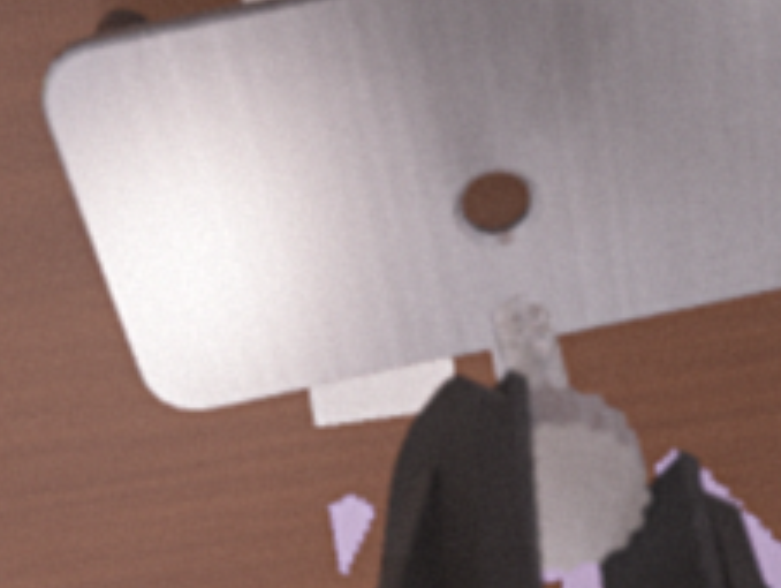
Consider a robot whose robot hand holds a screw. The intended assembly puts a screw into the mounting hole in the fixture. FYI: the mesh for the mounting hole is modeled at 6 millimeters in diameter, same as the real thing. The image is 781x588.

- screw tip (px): (519, 321)
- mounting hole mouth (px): (497, 208)
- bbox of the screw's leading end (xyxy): [489, 294, 550, 348]
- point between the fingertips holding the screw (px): (563, 459)
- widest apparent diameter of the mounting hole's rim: 72 px
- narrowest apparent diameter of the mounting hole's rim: 62 px
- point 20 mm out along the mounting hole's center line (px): (538, 347)
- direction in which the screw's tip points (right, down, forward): [-0.05, -0.51, 0.86]
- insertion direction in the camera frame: [-0.11, -0.59, 0.80]
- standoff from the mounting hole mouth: 11 mm
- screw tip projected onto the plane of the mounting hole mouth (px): (499, 249)
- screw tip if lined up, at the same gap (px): (518, 279)
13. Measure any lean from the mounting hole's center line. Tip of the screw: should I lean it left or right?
Left.
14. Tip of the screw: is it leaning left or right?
Right.
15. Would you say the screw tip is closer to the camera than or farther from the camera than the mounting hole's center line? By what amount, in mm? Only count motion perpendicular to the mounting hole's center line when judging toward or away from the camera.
farther, 4 mm
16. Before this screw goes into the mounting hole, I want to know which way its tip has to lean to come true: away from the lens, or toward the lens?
Toward the lens
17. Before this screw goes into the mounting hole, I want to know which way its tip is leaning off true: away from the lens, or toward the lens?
Away from the lens
